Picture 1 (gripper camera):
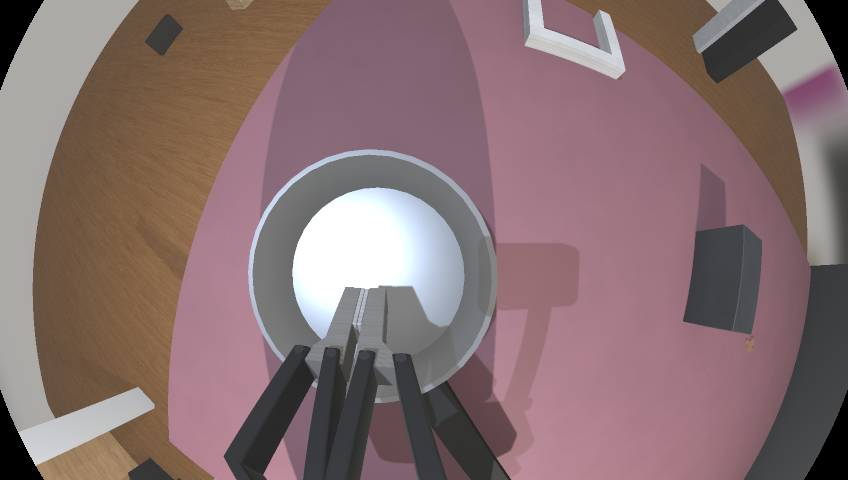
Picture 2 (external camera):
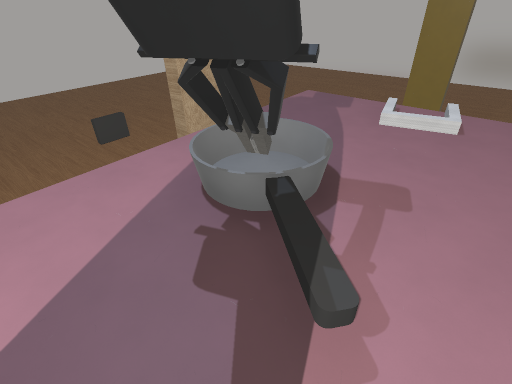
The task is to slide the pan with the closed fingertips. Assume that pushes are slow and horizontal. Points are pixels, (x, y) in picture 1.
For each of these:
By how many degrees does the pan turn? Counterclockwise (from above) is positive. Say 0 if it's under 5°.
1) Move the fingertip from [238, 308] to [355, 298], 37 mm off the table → 0
